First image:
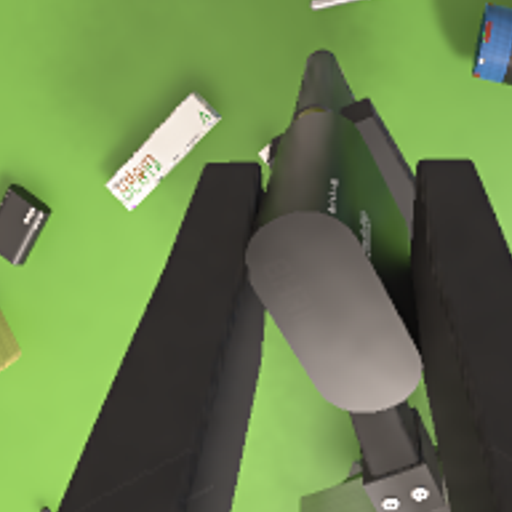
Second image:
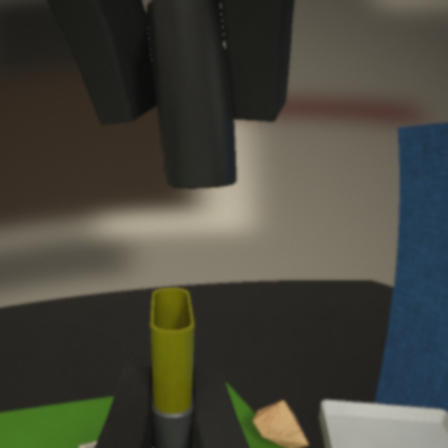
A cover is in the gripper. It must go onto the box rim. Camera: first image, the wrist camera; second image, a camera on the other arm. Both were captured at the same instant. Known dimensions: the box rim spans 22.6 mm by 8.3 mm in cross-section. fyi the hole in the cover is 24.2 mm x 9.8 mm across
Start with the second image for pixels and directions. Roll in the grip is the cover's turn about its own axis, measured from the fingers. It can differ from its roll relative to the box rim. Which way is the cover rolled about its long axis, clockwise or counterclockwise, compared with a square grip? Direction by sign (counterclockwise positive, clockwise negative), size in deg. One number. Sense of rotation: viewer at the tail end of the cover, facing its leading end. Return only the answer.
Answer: +26
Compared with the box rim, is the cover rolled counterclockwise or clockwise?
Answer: counterclockwise
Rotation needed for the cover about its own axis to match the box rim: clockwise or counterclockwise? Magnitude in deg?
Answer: clockwise, 2°
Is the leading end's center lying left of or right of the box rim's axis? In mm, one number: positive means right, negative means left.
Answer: +5
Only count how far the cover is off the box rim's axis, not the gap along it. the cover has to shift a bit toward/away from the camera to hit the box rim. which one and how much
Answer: toward, 6 mm
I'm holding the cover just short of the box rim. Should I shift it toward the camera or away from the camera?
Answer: I should shift it toward the camera.
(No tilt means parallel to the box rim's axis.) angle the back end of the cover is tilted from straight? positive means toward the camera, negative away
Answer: +4°
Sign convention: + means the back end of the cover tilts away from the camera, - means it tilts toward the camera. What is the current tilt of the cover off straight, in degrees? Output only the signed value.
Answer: -4
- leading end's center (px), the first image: (345, 194)
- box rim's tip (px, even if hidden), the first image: (328, 186)
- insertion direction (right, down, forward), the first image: [0.05, -0.35, 0.93]
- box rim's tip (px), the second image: (171, 307)
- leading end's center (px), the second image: (197, 176)
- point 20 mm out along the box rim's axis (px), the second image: (170, 212)
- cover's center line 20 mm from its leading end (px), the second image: (188, 78)
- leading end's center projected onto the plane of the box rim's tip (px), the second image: (195, 297)
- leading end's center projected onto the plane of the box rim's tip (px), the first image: (343, 148)
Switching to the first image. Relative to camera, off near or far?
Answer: Near
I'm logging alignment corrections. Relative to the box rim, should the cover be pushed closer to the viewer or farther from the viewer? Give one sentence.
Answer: It should be pushed farther from the viewer.
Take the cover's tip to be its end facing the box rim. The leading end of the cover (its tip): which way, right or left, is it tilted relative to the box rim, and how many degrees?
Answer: Right, 2°
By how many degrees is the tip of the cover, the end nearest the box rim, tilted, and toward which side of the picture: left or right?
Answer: 2° to the right
